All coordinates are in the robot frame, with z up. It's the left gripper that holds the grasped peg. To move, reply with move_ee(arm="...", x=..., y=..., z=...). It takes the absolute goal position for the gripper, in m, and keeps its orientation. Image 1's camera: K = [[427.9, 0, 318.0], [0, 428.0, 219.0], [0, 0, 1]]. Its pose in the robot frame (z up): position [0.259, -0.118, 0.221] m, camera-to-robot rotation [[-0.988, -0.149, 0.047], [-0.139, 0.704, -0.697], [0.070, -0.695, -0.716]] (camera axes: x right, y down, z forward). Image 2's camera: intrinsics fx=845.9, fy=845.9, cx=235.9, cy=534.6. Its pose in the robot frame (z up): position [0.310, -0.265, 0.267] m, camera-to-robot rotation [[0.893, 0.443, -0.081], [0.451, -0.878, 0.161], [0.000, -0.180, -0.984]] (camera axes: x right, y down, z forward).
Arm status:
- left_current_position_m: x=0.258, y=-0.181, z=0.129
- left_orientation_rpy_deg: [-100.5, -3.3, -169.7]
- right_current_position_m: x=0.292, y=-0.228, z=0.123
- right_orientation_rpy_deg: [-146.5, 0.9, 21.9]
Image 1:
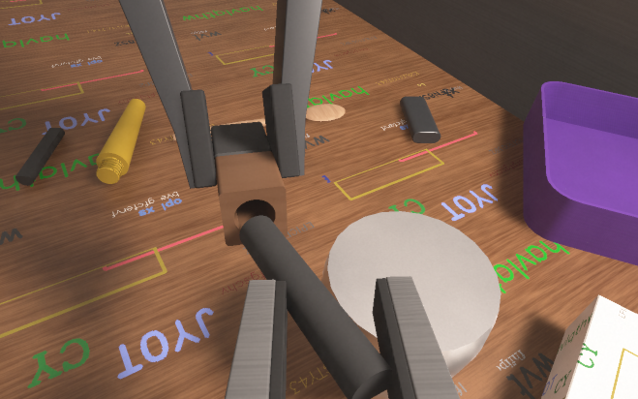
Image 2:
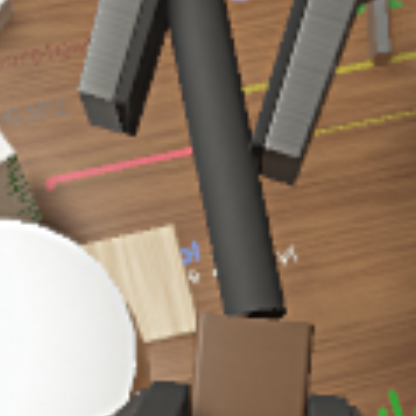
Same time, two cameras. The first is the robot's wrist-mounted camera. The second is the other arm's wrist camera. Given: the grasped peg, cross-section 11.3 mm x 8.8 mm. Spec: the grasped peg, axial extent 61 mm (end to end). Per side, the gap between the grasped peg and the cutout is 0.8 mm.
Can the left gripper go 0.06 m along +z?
move_ee(arm="left", x=0.258, y=-0.181, z=0.189)
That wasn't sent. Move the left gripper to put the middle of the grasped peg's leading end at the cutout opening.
move_ee(arm="left", x=0.259, y=-0.184, z=0.131)
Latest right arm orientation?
[-146.5, 0.9, 21.9]
